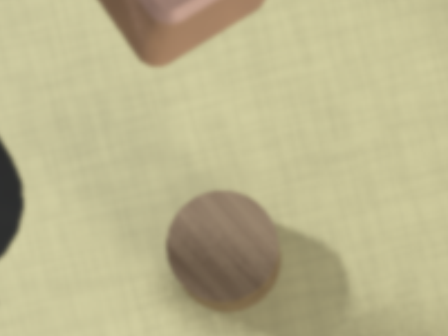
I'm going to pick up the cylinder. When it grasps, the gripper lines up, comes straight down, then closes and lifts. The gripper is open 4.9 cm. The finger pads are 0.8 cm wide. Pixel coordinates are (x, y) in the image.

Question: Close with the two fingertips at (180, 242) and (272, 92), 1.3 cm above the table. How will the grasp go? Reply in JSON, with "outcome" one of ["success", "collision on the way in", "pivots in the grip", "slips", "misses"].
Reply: {"outcome": "collision on the way in"}
